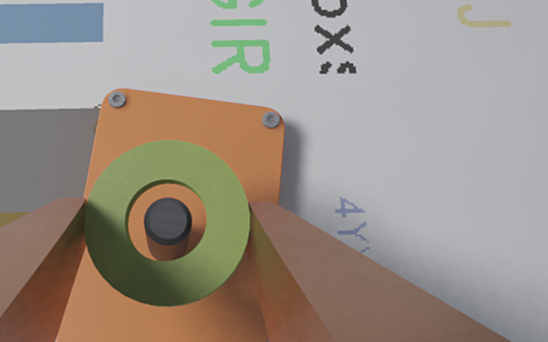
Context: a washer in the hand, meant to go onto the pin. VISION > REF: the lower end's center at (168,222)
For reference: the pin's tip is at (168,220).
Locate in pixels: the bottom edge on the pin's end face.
(167,238)

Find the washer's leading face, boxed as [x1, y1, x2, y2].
[88, 145, 249, 307]

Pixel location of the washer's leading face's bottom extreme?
(167,307)

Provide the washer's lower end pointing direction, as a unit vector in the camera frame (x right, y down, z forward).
[0.11, 0.32, 0.94]

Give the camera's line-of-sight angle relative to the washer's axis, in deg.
13 degrees

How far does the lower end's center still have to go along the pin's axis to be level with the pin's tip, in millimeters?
Unclear from nearly end-on: probably 0 to 11 mm. A side view would help.

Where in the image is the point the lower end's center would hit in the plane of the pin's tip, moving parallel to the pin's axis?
(168,224)

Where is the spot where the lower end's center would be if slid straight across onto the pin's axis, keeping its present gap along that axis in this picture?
(168,218)

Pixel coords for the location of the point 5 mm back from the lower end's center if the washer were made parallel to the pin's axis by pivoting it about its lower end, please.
(168,219)

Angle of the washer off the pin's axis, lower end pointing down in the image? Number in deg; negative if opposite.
0

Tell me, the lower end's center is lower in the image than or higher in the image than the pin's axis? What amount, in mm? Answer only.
Lower, 1 mm

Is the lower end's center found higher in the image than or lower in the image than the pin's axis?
Lower

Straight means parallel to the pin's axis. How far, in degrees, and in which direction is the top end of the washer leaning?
7° to the left

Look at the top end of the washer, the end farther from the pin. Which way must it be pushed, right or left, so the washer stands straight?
Right
